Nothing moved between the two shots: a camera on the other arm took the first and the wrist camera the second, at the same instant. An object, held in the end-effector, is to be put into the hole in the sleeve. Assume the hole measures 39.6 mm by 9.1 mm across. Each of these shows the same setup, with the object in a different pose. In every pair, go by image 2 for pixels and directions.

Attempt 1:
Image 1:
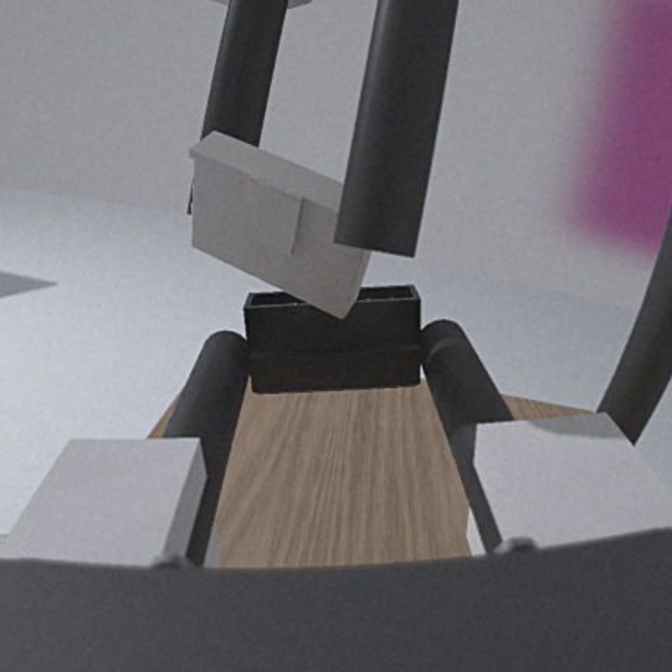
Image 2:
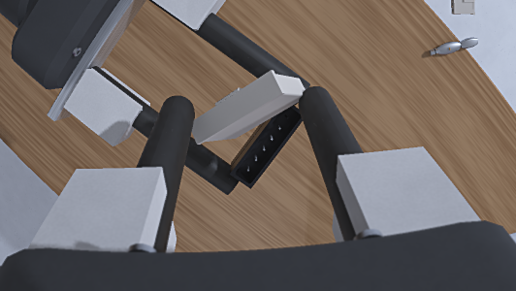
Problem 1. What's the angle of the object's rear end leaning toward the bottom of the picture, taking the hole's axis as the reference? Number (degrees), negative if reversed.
-6
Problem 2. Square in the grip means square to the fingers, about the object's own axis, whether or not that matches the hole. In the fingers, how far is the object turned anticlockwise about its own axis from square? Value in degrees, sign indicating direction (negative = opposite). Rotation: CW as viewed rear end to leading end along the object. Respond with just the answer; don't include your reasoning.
23
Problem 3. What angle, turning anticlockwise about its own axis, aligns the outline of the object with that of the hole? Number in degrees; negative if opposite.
24
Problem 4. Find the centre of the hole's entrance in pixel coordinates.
(268, 145)
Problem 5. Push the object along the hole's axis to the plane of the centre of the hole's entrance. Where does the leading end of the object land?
(264, 107)
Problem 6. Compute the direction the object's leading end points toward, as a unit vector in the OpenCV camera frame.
[0.53, 0.04, 0.84]
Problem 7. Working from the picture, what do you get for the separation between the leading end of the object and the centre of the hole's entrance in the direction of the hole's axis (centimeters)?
1.0

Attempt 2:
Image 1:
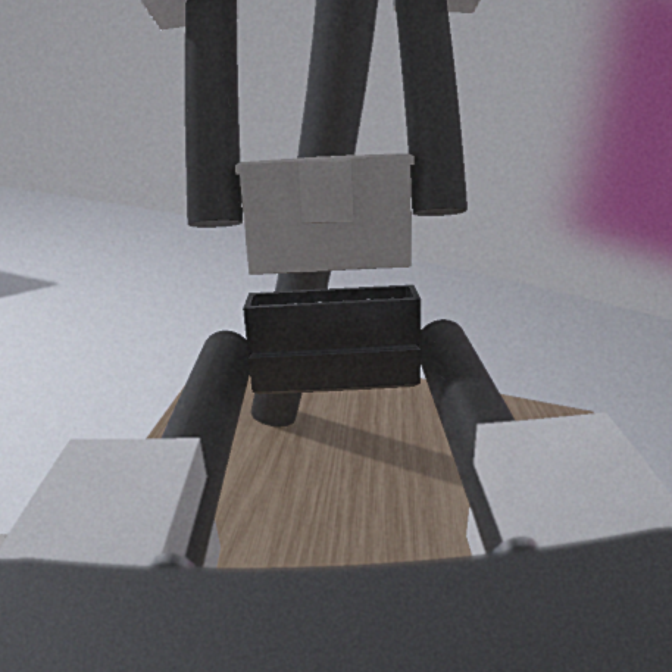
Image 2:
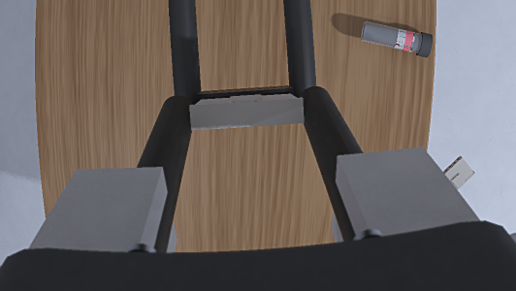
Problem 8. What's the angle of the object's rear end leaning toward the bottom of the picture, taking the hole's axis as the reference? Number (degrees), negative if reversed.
0
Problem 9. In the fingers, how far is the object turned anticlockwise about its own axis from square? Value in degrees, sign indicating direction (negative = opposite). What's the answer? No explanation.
0
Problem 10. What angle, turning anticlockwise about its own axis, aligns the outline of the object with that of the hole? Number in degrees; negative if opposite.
0
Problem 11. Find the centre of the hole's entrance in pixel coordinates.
(246, 104)
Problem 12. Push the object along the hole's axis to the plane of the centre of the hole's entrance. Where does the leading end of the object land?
(246, 104)
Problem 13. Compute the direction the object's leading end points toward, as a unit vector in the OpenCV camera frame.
[0.03, -0.07, 1.00]
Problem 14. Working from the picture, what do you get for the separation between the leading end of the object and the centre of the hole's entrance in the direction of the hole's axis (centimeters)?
0.7

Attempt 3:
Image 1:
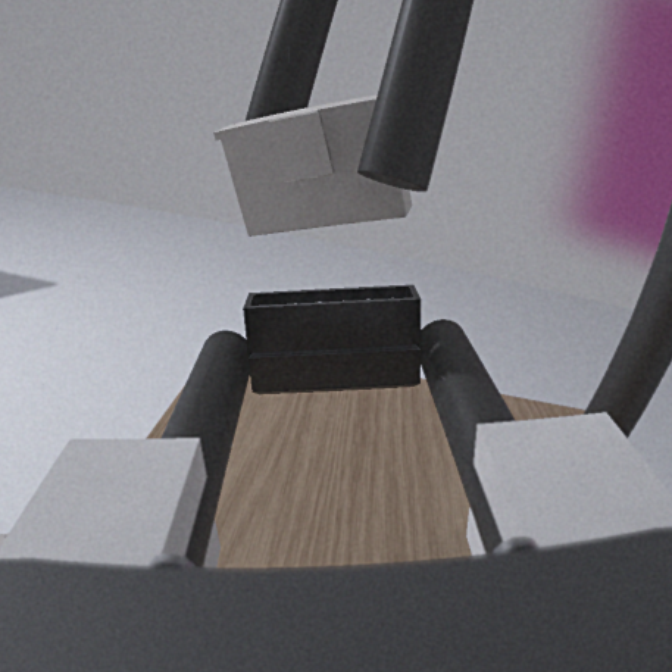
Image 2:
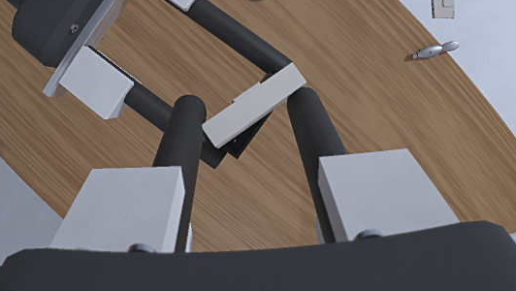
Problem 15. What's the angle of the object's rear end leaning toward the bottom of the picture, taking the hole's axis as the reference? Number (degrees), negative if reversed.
-11
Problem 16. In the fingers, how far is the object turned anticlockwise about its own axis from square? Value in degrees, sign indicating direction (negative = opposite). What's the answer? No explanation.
32
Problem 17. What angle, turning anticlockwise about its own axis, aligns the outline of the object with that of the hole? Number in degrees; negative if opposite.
19
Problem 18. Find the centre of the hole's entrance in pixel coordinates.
(253, 115)
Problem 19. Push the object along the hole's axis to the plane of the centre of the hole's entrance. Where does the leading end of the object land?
(247, 111)
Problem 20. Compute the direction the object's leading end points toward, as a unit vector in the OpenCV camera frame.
[-0.03, 0.20, 0.98]
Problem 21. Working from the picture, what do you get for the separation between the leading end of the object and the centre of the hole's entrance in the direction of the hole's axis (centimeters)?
1.9

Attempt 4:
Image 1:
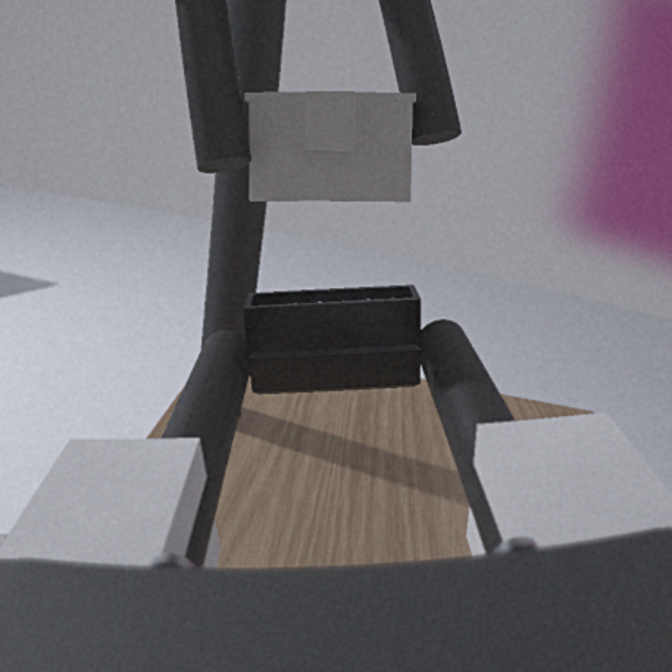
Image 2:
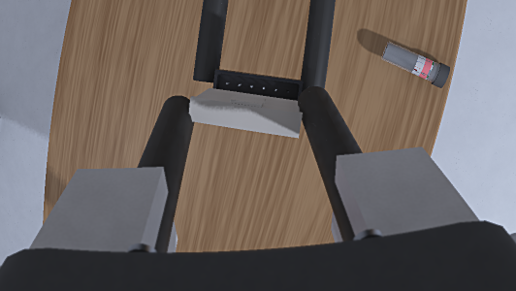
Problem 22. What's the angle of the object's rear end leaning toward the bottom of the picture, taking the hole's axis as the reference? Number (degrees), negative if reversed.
5
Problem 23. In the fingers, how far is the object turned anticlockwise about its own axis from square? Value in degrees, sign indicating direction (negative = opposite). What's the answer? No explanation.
-11
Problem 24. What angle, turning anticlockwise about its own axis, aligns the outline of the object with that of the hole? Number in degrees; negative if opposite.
0
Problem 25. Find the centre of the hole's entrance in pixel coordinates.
(257, 87)
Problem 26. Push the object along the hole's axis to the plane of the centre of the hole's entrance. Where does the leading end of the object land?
(254, 99)
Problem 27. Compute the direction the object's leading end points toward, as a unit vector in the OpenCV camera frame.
[0.16, -0.16, 0.98]
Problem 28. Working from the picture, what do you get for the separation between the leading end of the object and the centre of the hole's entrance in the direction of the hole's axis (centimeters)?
2.3

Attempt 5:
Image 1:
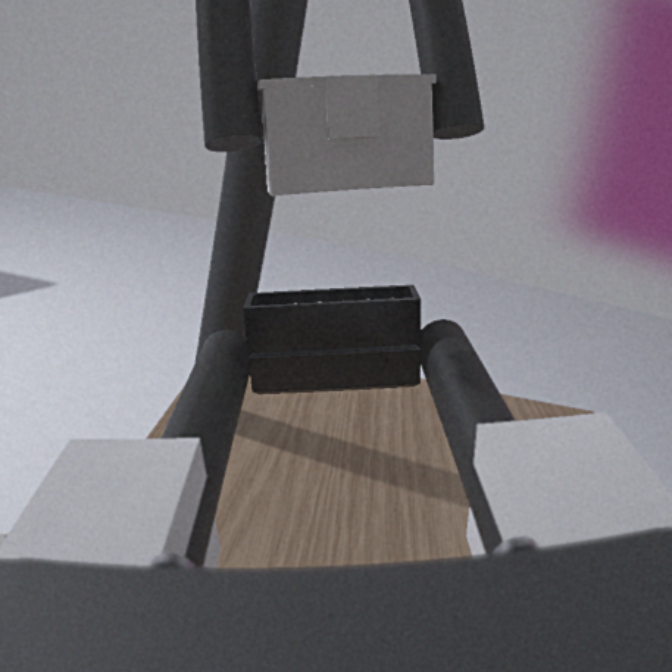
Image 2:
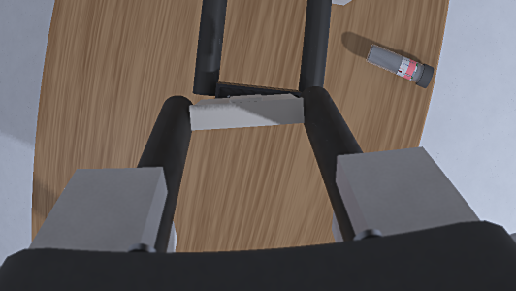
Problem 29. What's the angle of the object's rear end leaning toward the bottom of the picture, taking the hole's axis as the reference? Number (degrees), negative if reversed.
0
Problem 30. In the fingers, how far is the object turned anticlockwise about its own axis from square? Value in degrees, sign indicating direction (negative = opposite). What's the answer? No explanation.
0
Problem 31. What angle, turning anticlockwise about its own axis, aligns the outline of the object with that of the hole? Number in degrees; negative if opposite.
-10
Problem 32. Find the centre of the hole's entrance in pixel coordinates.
(258, 100)
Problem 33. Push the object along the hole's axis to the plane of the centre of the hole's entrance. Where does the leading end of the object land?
(246, 100)
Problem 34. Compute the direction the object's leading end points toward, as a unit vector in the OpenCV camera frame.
[0.03, -0.07, 1.00]
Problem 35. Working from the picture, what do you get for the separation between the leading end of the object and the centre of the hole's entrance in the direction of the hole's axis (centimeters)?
2.6
